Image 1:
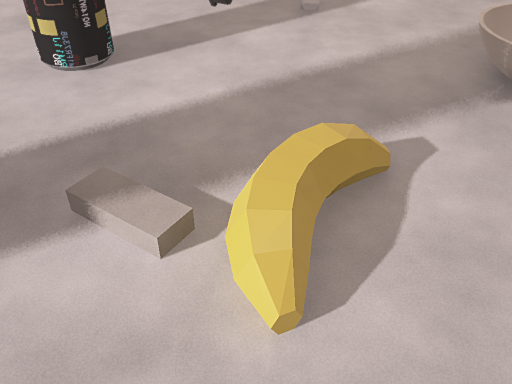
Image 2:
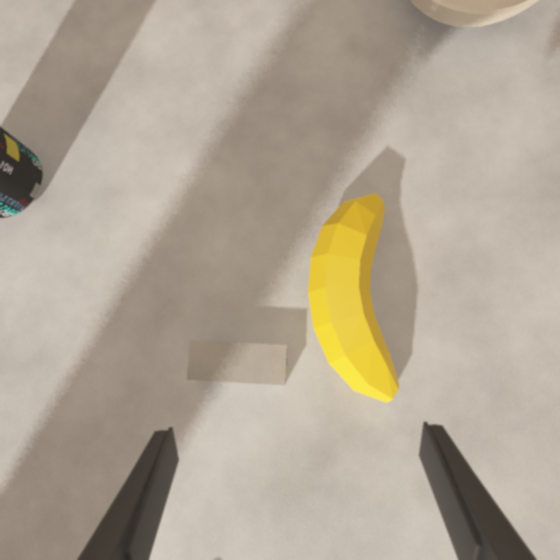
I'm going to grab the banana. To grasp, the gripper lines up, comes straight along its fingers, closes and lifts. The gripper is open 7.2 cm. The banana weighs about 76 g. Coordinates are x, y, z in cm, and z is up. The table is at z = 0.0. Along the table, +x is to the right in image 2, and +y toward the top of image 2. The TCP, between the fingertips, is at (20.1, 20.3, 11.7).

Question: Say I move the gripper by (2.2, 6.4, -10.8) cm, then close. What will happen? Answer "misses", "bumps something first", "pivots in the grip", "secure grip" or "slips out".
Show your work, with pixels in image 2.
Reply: Open fingertips: (270, 290) and (393, 286)
Their height above the table: 0.9 cm
Way in: clear.
The fingers overlap it by 3.0 cm from their tips.
Width at the pads: 3.6 cm
Once gripped, the pads press on it head-on.
Weight: about 76 g
Center of mass: (349, 291)
The pads can hold that.
Answer: secure grip

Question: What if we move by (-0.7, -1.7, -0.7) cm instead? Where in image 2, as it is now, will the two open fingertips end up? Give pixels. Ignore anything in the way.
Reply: (157, 498) and (394, 494)

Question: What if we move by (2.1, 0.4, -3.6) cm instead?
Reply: (258, 411) and (446, 407)

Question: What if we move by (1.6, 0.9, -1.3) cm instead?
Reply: (238, 406) and (457, 401)
